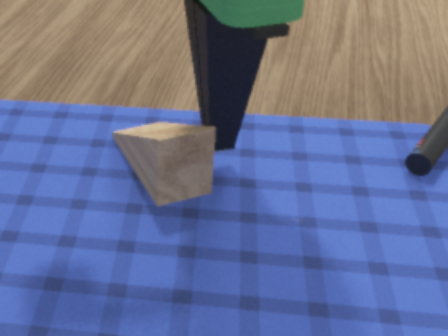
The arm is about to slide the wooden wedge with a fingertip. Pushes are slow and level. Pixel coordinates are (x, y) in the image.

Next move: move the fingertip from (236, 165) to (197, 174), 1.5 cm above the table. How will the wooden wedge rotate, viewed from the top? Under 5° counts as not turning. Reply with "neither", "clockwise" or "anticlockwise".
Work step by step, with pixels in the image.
In the image, it goes mostly left.
The center of mass is at (166, 152).
The push's line passes below the center of mass.
Pushing left, below the center of mass, turns it clockwise.
Answer: clockwise
